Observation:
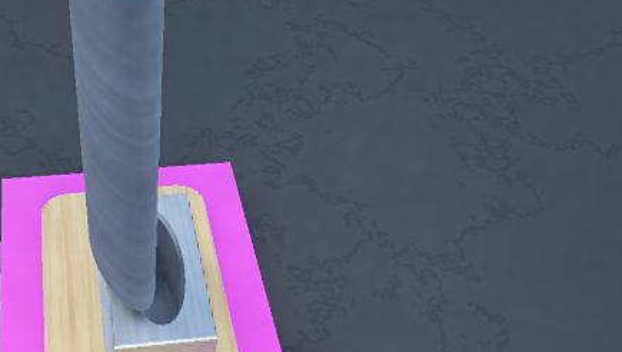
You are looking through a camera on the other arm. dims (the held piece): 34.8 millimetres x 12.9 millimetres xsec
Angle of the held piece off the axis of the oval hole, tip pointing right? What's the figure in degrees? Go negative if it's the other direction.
0
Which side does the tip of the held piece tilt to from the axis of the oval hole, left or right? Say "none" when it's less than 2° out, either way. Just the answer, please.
none
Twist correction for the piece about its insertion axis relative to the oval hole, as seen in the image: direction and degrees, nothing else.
clockwise 14°
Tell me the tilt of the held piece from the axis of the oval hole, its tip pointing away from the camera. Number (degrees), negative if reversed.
-2
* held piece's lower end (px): x=120, y=256
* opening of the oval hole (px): x=154, y=262
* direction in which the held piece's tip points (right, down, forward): [-0.02, 0.66, 0.75]
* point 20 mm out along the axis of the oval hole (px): x=156, y=211
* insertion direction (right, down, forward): [-0.02, 0.63, 0.78]
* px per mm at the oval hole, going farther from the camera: 3.2
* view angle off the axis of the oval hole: 36°
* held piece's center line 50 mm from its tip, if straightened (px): x=115, y=101
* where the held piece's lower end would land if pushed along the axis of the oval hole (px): x=120, y=263
